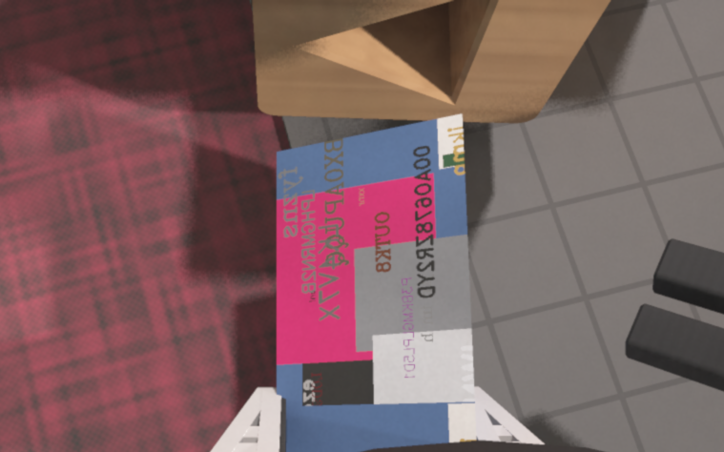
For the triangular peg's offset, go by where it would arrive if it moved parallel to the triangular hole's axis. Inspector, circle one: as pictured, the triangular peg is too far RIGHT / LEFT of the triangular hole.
Left
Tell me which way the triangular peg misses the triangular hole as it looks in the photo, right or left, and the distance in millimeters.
Left, 5.3 millimeters
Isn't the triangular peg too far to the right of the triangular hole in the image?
No
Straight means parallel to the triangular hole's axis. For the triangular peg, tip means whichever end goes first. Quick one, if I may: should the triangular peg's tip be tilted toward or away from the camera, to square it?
Away
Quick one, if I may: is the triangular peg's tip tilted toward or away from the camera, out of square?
Toward
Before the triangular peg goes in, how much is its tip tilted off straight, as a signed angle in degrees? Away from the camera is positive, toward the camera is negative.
-6°
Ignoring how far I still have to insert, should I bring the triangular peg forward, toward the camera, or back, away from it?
I should bring it forward.
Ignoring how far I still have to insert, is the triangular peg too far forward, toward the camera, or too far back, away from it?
It's too far back.
